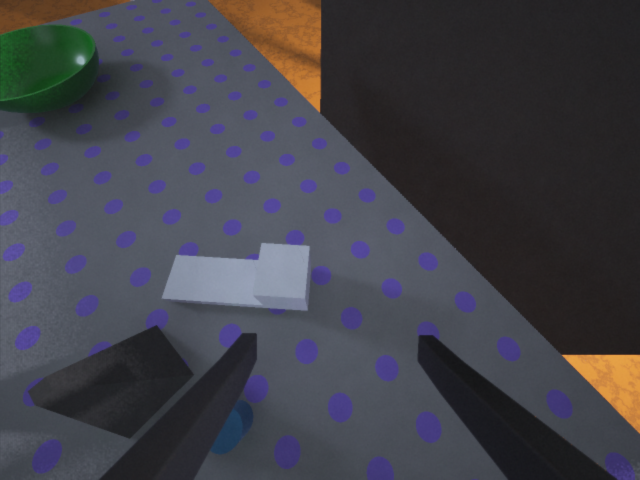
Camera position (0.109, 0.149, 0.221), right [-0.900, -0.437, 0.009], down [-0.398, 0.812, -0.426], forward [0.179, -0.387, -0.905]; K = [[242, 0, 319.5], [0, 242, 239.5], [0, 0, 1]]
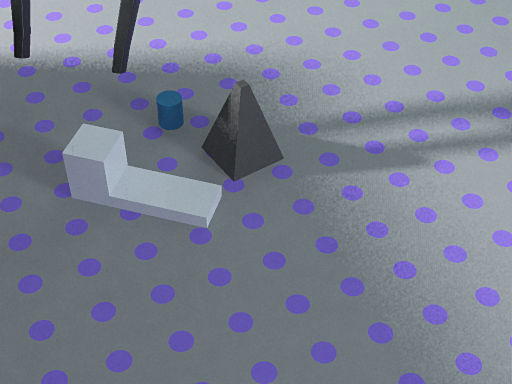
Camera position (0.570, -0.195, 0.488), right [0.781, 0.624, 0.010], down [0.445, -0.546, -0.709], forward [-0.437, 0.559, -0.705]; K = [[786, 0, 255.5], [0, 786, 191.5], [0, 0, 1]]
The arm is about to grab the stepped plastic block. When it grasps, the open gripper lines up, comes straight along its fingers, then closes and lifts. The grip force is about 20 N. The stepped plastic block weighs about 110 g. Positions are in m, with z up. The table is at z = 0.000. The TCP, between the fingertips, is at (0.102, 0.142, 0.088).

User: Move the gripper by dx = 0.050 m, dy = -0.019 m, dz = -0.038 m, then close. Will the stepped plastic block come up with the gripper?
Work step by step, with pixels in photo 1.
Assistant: Open fingertips: (223, 288) and (337, 290)
Their height above the table: 0.050 m
Way in: clear.
The fingers overlap it by 0.005 m from their tips.
Width at the pads: 0.036 m
Once gripped, the pads press on it head-on.
Weight: about 110 g
Center of mass: (260, 280)
The pads can hold that.
Answer: Yes
